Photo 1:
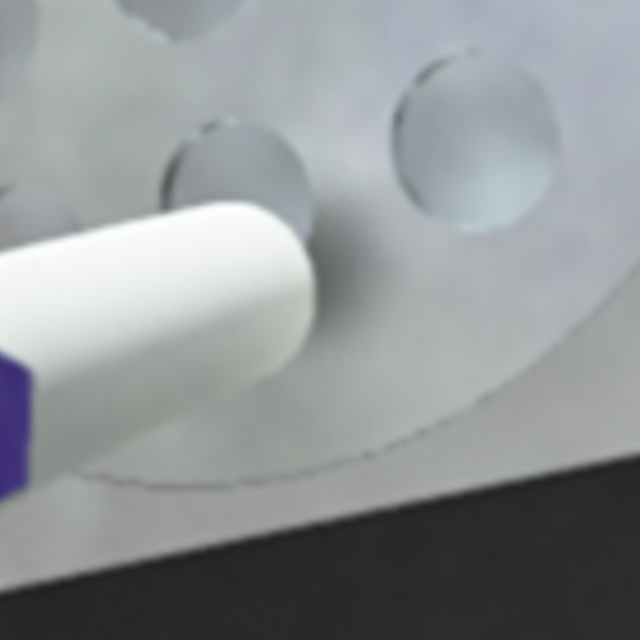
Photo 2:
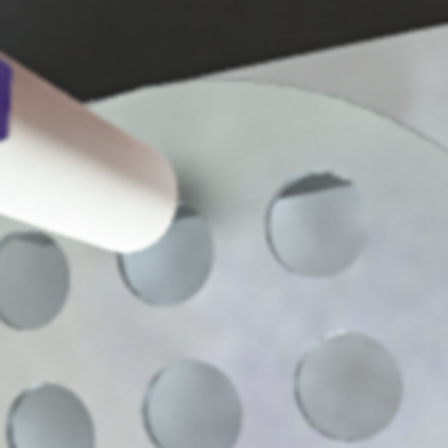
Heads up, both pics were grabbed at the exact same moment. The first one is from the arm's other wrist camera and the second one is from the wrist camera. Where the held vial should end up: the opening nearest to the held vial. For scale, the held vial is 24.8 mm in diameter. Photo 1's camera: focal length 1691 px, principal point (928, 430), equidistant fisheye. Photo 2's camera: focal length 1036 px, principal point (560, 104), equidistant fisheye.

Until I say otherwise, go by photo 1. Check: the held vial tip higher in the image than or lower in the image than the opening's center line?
Lower

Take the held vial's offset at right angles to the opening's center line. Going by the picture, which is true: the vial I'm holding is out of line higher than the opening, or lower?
lower

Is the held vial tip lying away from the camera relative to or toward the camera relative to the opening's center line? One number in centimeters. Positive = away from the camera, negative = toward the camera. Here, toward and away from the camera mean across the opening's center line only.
-0.3
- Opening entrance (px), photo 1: (234, 205)
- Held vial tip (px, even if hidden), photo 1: (235, 292)
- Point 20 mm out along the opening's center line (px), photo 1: (179, 216)
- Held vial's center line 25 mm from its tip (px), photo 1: (161, 319)
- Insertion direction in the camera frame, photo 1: [-0.01, -0.20, 0.98]
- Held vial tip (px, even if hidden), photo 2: (128, 197)
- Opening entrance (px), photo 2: (164, 253)
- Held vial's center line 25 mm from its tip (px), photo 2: (84, 176)
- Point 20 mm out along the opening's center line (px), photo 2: (133, 244)
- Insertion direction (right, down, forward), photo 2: [-0.02, 0.24, 0.97]
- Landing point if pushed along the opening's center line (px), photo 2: (148, 205)
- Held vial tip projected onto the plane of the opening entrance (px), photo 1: (268, 282)
